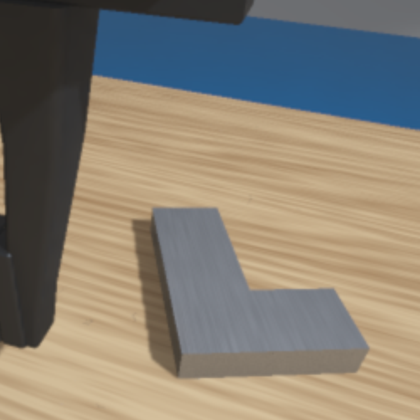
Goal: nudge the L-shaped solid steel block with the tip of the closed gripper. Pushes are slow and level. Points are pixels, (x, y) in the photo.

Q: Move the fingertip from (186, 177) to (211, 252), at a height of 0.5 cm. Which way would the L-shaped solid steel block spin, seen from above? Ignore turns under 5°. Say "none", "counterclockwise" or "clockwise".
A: none
